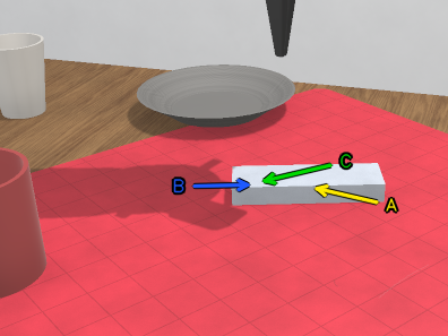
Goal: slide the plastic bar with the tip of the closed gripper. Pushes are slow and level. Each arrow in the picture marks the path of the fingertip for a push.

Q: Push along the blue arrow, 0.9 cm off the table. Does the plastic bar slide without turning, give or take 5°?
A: Yes
